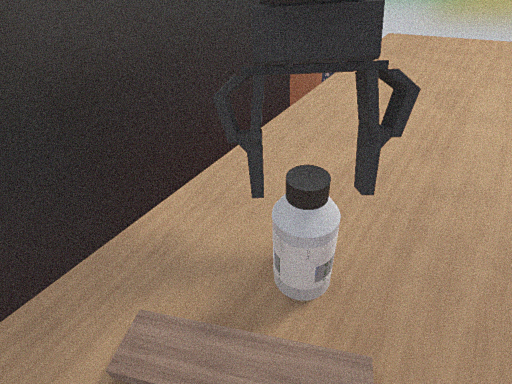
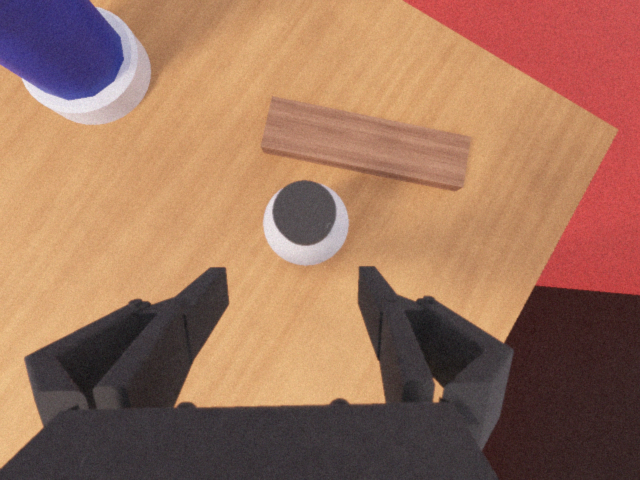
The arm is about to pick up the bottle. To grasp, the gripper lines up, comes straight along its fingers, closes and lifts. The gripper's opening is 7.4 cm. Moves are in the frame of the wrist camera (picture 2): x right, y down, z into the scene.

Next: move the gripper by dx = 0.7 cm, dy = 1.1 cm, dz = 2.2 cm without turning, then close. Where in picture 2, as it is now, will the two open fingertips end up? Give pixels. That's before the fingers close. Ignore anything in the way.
[250, 297] and [363, 296]

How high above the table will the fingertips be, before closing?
3.9 cm

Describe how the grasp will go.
The fingers miss it, and close on air.

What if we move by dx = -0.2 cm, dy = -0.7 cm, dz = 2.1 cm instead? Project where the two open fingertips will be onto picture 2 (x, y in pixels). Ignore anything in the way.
[236, 270] and [350, 269]

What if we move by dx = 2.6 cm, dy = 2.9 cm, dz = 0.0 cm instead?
[274, 337] and [403, 335]

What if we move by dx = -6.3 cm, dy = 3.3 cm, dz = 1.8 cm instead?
[138, 332] and [255, 331]

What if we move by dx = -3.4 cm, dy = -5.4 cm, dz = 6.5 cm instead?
[213, 205] and [305, 205]
